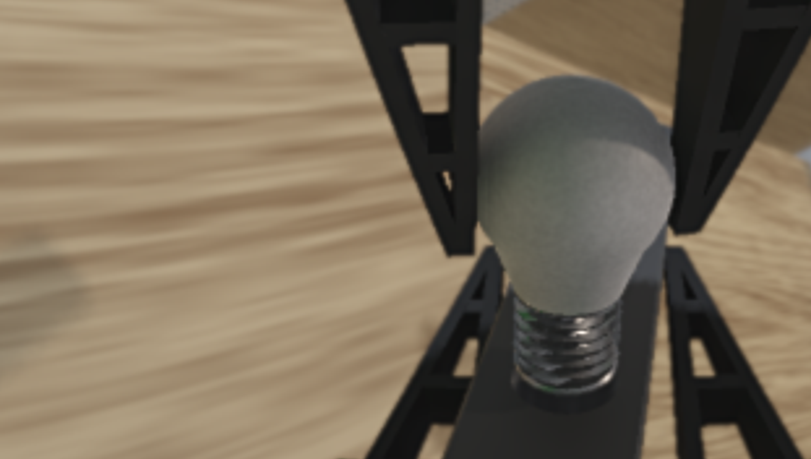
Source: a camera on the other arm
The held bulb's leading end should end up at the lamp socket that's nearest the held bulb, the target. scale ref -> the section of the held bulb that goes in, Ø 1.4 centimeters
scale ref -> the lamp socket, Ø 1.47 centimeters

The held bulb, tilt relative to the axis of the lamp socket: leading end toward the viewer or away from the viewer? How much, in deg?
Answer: toward, 1°
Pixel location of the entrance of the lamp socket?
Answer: (565, 377)
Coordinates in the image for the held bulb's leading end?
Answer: (565, 364)
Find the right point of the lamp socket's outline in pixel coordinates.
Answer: (619, 378)
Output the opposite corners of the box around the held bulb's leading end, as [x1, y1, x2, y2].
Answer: [515, 334, 616, 397]
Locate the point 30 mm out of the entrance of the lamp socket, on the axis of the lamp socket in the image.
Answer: (571, 192)
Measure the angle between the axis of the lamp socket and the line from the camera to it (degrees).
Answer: 48°
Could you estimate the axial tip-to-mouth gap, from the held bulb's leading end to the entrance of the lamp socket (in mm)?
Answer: 2 mm
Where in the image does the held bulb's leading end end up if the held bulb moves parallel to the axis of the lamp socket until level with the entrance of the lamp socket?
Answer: (565, 377)
